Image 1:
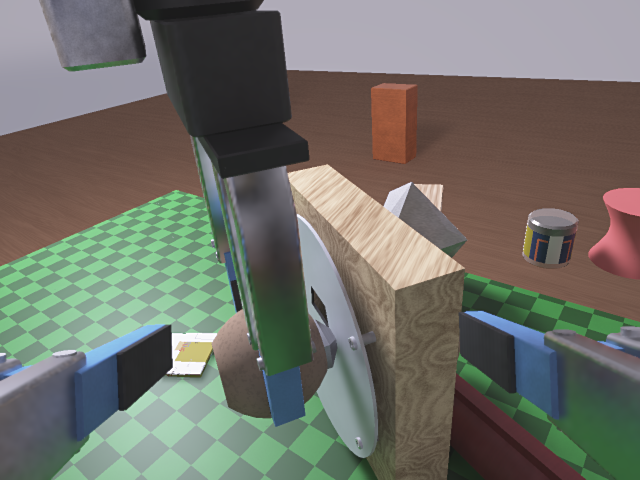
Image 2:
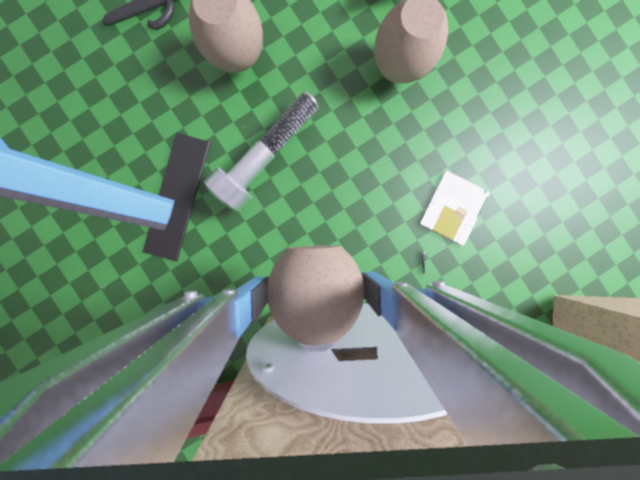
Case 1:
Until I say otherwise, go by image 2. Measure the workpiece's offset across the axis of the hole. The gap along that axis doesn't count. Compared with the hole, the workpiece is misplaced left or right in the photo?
Left

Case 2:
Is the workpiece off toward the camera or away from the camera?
away from the camera

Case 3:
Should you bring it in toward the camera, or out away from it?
In toward the camera

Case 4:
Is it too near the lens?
No

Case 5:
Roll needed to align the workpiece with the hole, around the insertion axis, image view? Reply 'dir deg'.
ccw 5.2
